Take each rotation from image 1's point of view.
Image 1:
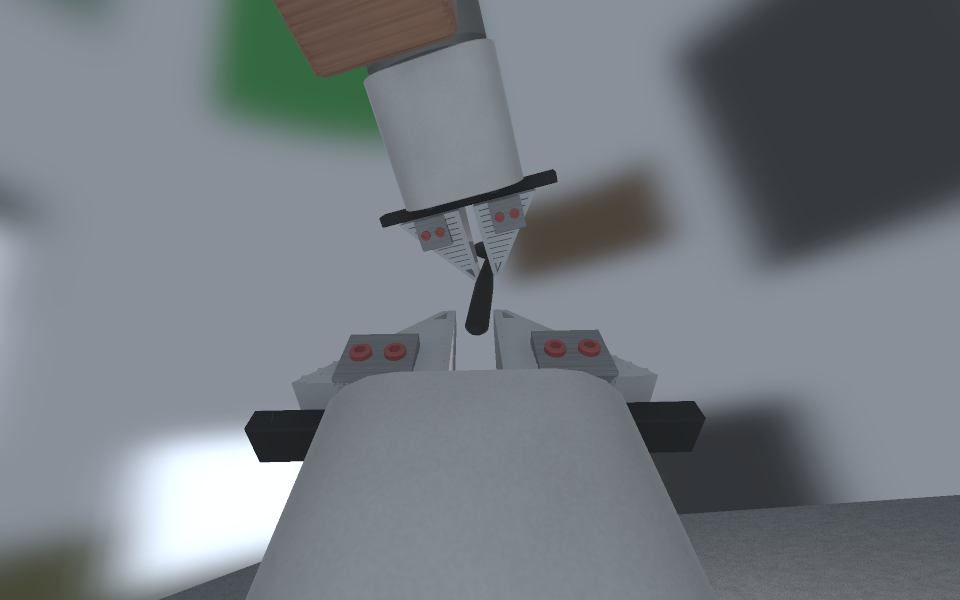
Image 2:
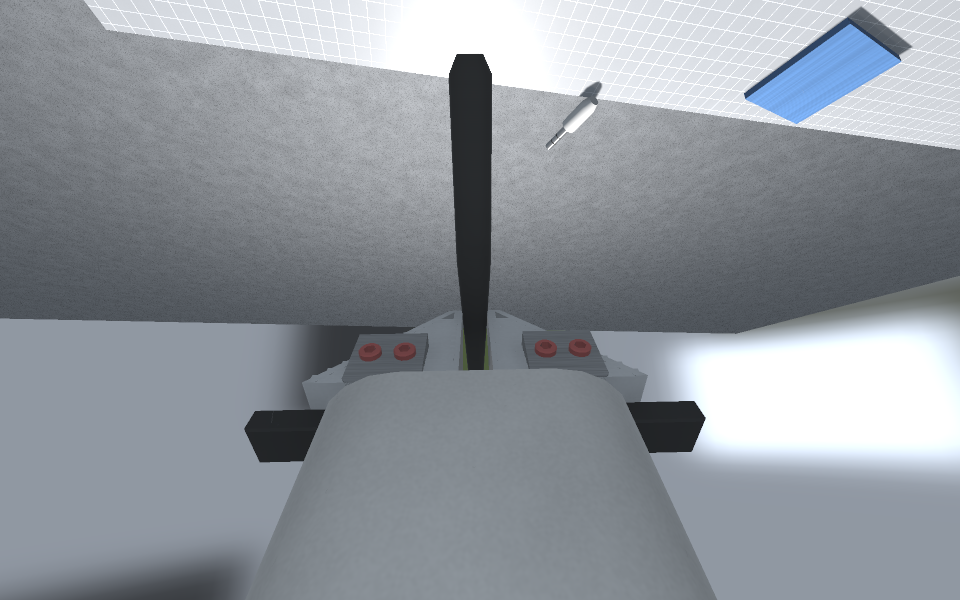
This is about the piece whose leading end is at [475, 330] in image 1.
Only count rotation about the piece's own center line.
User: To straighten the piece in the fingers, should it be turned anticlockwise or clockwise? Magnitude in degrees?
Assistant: 18 degrees anticlockwise
